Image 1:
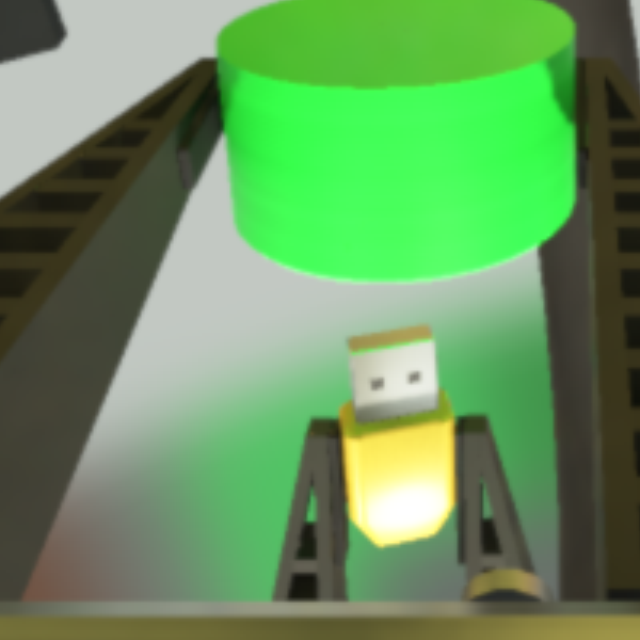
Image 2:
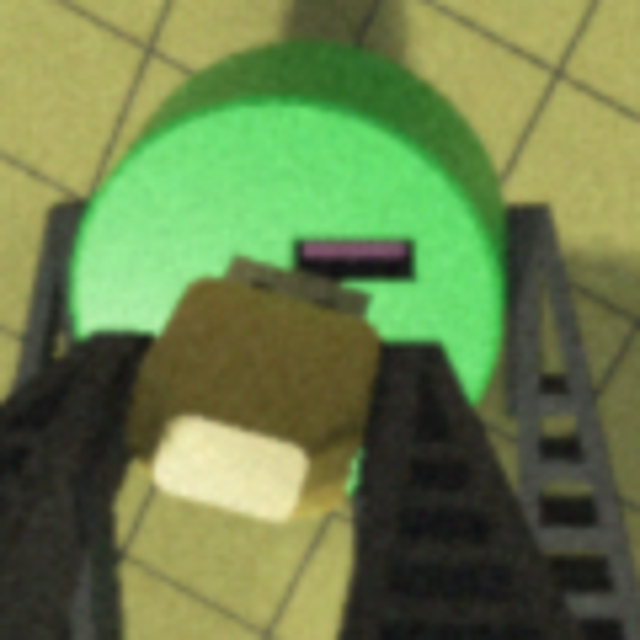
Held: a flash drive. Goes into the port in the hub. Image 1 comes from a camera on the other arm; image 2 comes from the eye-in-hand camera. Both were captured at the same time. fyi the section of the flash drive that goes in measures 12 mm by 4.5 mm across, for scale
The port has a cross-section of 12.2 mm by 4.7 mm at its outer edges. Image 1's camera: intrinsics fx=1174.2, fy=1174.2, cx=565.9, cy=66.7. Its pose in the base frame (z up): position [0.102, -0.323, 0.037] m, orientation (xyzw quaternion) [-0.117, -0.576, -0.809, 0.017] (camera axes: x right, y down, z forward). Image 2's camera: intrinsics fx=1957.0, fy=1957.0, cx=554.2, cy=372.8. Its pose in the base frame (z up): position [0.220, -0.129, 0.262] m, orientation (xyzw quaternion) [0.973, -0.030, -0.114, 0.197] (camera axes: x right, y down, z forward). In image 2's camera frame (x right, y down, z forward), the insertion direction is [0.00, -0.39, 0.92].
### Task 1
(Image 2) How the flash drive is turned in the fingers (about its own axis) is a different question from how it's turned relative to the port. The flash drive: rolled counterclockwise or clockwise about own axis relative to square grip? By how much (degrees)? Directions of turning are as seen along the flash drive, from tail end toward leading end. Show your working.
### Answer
Across its leading end, its midline runs from (226, 275) to (367, 317)
Square in the fingers, that would run from (224, 293) to (369, 299)
So it's rolled about 15° clockwise
Answer: 15° clockwise

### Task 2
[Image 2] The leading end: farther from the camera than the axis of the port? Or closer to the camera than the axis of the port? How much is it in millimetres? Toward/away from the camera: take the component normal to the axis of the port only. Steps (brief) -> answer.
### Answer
Image 2: leading end at (297, 296), port at (353, 260)
Image 1: leading end at (390, 337), port at (359, 185)
Let g be the gap along the axis, d the offset away from image 2's camera, and s the offset to the right in image 2
s ≈ -3.8 mm
In image 2 it looks 4.1 mm out along the axis: 0.35 g + 0.94 d + 0.03 s = 4.1
In image 1 it looks 22.0 mm out along the axis: 0.91 g + 0.41 d + 0.06 s = 22.0
Solving: g = 26.9 mm, d = -5.5 mm
Answer: 5.5 mm closer

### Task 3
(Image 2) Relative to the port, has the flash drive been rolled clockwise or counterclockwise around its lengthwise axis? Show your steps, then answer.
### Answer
Across its leading end, its midline runs from (226, 275) to (367, 317)
Matched to the port, that would run from (224, 295) to (369, 297)
So it's rolled about 17° clockwise
Answer: Clockwise

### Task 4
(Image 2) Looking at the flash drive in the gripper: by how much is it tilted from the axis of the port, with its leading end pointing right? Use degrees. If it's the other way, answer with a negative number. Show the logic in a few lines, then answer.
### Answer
Leading end at (297, 296)
30 mm back along its center line: (237, 448)
If it were straight, that would be at (243, 451)
The difference has a component of 6.1 px left
At about 14.73 px/mm, that's 6.1 / 14.73 = 0.4 mm
Its tail end leans asin(0.4 / 30) = 1° that way, so its leading end points right
Answer: 1

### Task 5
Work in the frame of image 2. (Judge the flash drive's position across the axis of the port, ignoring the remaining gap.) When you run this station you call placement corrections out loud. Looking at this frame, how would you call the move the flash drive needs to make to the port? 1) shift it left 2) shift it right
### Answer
2

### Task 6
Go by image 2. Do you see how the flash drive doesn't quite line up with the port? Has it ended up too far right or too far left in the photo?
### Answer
It's ended up too far left.

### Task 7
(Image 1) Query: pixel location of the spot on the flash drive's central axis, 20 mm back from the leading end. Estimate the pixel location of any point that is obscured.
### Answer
(399, 454)

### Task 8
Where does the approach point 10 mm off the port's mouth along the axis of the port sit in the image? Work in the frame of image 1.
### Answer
(364, 253)

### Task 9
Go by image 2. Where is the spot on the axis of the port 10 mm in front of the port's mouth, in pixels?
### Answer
(343, 297)

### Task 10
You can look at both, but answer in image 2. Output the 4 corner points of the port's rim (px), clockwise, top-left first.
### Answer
(289, 237), (416, 237), (417, 284), (291, 283)

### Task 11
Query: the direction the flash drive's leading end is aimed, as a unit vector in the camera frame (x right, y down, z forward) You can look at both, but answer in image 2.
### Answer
[0.01, -0.38, 0.92]

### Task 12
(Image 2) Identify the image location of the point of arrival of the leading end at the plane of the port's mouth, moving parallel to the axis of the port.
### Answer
(332, 196)

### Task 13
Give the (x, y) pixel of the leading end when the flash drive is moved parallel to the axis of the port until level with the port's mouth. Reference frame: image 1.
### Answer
(381, 164)

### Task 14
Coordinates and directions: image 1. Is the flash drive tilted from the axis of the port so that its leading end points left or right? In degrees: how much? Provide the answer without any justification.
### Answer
1° left

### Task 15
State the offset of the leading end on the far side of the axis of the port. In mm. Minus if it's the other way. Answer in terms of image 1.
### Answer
6.0
